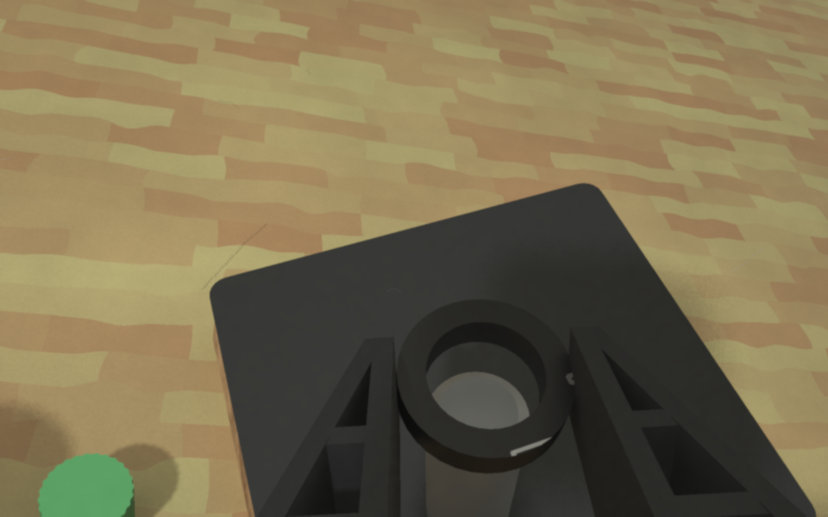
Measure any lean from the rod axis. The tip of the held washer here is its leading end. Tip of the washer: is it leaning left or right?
Left.

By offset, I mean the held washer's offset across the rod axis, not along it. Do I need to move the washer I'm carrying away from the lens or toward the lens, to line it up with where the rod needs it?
I need to move it away from the lens.

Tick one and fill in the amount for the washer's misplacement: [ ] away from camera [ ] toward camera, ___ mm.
Toward camera, 0.8 mm
